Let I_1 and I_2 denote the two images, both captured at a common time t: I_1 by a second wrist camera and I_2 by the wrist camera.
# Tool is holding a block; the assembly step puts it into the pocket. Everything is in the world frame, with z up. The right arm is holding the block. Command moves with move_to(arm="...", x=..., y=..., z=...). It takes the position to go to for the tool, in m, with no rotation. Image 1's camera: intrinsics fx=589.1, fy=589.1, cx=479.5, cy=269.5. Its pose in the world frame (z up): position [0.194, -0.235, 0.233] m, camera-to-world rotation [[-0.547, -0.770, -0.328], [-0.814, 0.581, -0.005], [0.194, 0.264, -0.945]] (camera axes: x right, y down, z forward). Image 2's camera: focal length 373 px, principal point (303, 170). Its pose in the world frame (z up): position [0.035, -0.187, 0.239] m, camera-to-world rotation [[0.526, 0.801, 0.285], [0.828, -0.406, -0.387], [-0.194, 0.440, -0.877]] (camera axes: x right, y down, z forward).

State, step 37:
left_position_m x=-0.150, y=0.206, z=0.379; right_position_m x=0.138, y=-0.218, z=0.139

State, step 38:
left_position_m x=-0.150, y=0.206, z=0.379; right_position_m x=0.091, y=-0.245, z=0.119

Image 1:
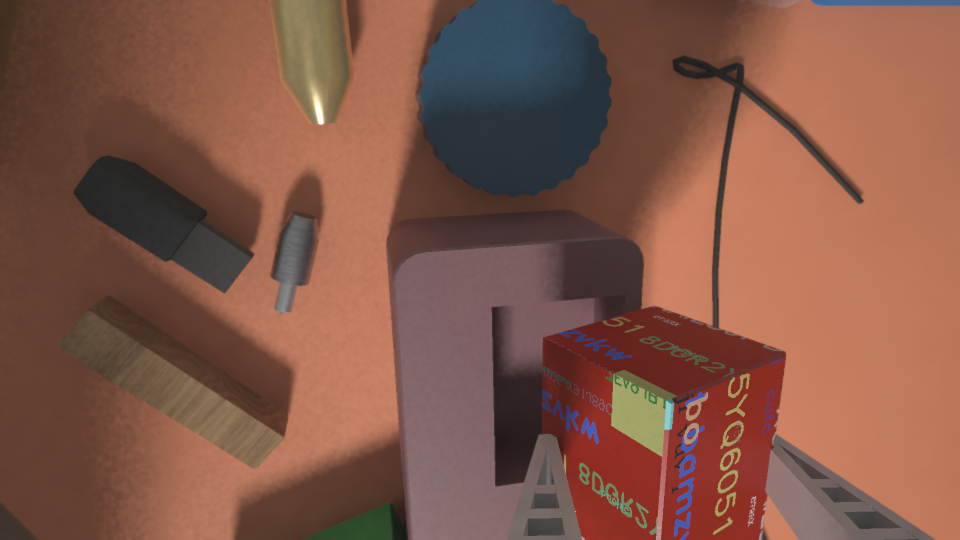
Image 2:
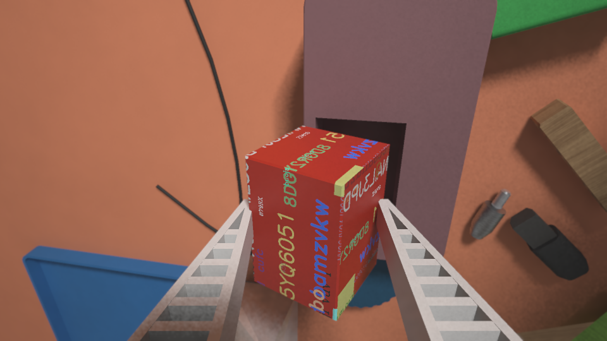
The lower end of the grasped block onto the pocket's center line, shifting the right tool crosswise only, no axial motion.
move_to(arm="right", x=0.094, y=-0.241, z=0.119)

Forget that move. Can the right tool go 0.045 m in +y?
move_to(arm="right", x=0.091, y=-0.200, z=0.119)

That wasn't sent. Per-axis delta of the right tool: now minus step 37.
x=-0.047, y=-0.027, z=-0.020

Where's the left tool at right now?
x=-0.150, y=0.206, z=0.379
